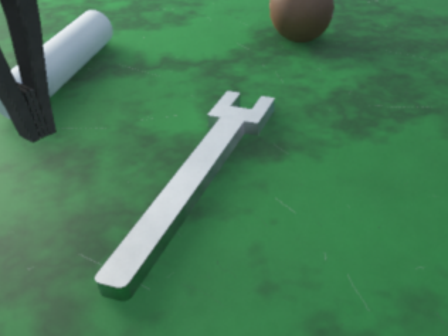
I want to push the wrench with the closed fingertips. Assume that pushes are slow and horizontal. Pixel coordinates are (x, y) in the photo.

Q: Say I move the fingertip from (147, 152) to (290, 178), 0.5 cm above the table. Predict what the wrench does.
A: It slides, and turns clockwise by about 20° (seen from above).
